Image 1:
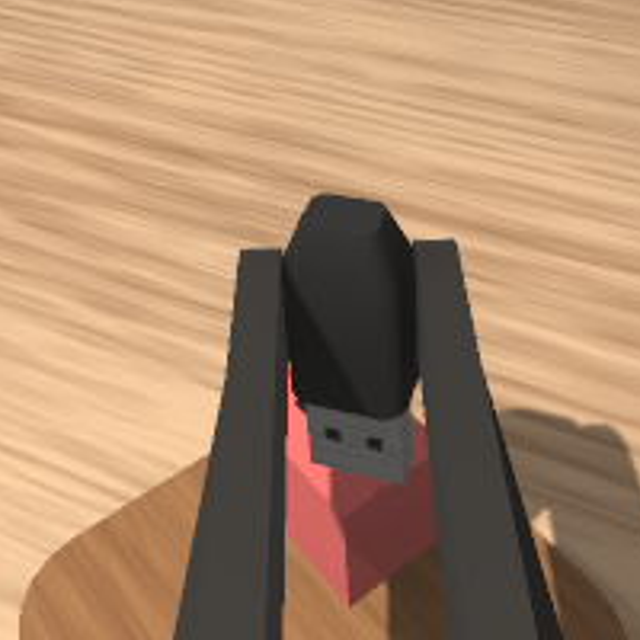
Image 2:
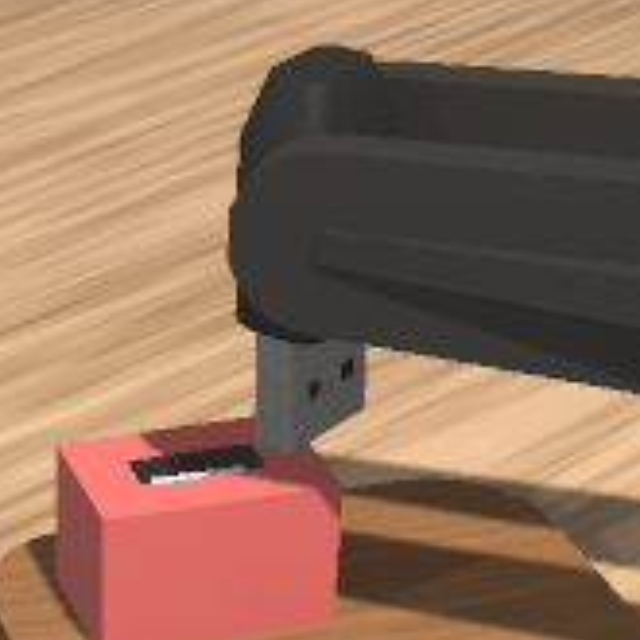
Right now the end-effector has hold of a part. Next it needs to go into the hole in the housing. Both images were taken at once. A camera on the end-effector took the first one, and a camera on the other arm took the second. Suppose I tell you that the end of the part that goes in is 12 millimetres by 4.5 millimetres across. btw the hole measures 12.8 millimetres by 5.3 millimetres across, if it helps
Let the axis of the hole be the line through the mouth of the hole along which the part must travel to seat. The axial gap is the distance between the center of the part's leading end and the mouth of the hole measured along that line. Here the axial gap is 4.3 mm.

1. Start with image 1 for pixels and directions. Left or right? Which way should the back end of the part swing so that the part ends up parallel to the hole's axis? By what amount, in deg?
Right, 1°
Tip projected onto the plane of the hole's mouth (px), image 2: (307, 465)
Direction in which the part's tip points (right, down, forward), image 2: [0.08, 0.82, 0.56]
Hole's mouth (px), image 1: (337, 421)
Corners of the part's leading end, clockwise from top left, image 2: (252, 443), (327, 397), (366, 409), (291, 456)
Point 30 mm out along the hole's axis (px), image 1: (324, 234)

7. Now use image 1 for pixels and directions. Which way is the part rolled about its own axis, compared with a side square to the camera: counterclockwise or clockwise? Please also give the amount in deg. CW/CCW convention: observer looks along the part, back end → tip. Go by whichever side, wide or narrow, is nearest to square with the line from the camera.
Clockwise, 22°

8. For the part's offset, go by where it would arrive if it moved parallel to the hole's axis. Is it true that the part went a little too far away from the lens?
No

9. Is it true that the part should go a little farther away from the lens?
Yes

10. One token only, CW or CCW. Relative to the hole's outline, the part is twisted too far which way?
CCW

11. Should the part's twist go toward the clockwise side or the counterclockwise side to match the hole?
clockwise
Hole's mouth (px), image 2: (196, 464)
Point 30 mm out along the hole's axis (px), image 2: (205, 171)

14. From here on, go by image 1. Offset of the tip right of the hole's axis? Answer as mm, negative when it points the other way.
+2.9

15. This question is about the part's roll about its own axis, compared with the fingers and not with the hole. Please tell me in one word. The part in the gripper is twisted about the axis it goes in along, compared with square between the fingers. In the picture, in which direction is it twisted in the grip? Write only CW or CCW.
CW

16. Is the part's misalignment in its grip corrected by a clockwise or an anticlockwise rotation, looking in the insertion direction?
Anticlockwise
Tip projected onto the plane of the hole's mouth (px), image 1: (363, 486)
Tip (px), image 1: (362, 460)
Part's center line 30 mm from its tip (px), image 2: (319, 127)
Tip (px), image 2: (309, 426)
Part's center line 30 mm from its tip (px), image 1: (346, 257)
